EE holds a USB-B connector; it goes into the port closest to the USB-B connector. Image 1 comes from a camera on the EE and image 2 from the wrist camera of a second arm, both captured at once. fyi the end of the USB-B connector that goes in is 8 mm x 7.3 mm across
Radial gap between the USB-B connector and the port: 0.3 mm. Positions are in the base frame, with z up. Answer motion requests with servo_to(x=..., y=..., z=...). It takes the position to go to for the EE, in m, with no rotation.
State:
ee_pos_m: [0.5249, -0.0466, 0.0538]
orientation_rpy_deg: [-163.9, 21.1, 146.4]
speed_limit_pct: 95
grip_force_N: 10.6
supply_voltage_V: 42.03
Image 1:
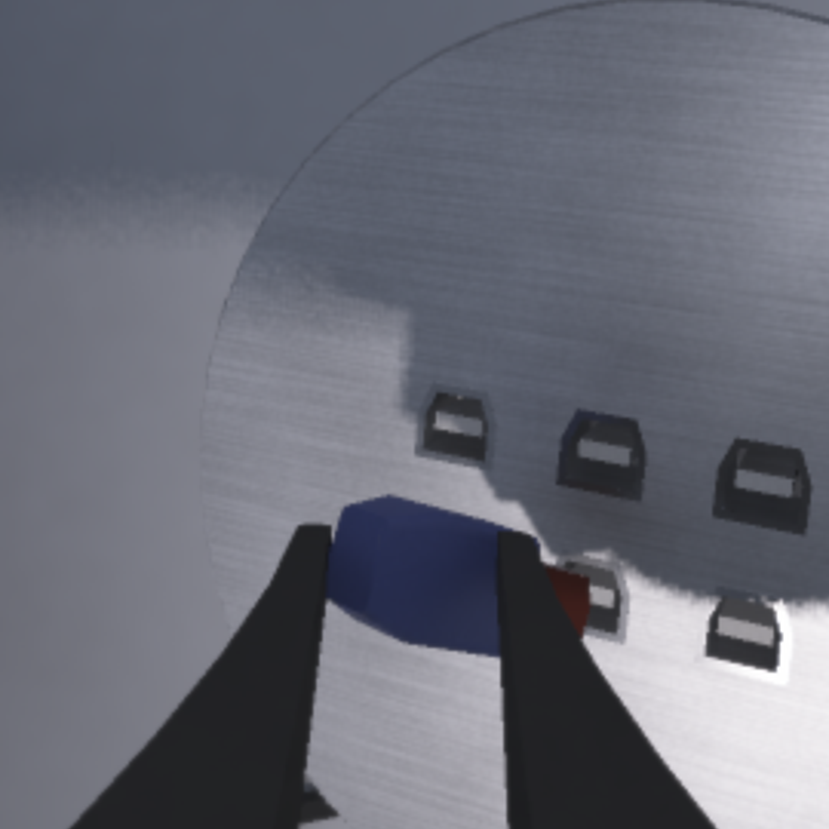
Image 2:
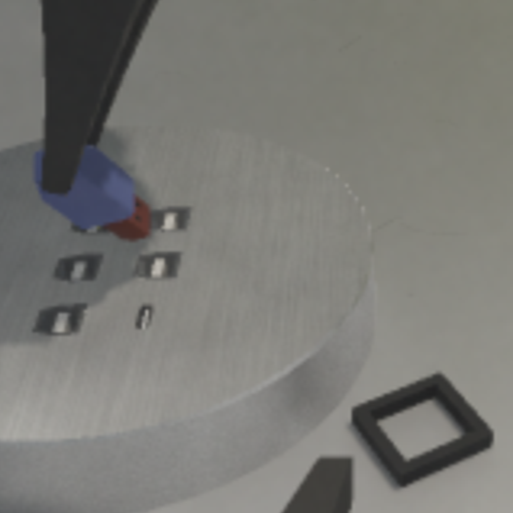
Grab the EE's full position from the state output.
[0.5249, -0.0466, 0.0538]

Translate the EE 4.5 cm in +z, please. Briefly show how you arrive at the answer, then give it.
Now at [0.5249, -0.0466, 0.0538]
Move by [0.0000, 0.0000, 0.0450]
x: 0.5249 + 0.0000 = 0.5249
y: -0.0466 + 0.0000 = -0.0466
z: 0.0538 + 0.0450 = 0.0988
Answer: servo_to(x=0.5249, y=-0.0466, z=0.0988)

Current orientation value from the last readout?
[-163.9, 21.1, 146.4]
